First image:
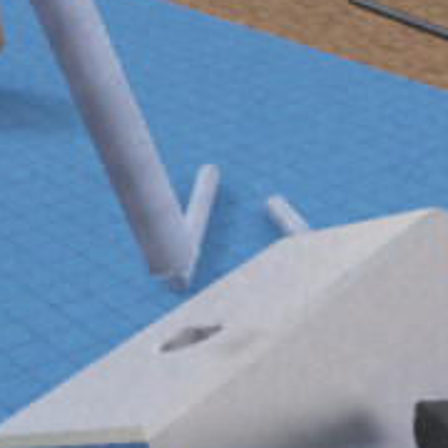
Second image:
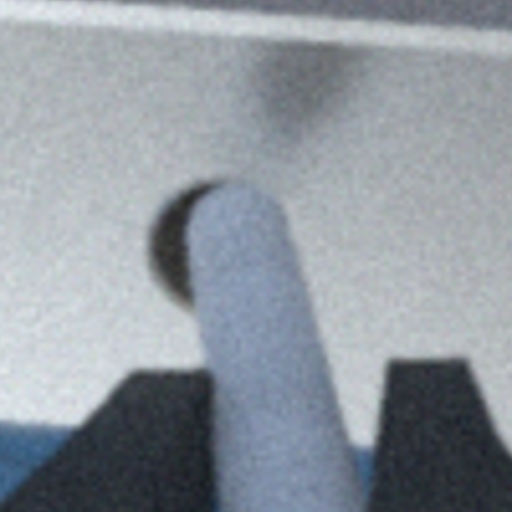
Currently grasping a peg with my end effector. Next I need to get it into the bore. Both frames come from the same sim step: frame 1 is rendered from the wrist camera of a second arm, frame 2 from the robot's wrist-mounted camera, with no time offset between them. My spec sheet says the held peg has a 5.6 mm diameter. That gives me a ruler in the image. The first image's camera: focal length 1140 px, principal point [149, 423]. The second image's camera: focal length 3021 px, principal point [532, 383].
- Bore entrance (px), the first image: [188, 336]
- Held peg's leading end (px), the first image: [176, 267]
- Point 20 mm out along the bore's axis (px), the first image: [123, 163]
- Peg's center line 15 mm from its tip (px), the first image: [119, 135]
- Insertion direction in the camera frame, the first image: [0.35, 0.89, 0.29]
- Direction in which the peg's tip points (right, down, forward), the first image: [0.39, 0.83, 0.40]
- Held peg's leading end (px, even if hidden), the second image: [238, 232]
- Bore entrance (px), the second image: [219, 250]
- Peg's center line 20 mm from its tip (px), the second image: [256, 322]
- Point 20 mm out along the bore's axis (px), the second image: [187, 350]
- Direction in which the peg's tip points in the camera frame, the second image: [-0.14, -0.26, 0.96]
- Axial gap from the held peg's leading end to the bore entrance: 8.3 mm
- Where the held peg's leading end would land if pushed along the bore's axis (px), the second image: [249, 196]
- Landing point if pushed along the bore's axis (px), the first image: [202, 339]

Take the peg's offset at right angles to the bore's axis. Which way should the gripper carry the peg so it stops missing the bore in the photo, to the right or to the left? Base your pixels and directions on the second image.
It should carry it to the left.

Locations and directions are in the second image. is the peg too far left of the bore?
no

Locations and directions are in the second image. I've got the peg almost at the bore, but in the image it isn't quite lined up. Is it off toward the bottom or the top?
top

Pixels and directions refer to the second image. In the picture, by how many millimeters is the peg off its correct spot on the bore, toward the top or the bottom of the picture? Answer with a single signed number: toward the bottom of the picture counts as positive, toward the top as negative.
-3.1 mm

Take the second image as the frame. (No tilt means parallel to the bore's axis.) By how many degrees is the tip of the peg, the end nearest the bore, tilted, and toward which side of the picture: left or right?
7° to the left

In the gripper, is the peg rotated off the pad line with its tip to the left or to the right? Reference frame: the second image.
Left

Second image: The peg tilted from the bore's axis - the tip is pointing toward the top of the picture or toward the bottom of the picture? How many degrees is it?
2 deg down

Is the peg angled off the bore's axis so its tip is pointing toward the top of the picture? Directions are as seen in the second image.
No

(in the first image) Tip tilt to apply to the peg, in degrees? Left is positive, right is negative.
+3°

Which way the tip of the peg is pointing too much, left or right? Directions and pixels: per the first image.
It points too much to the right.
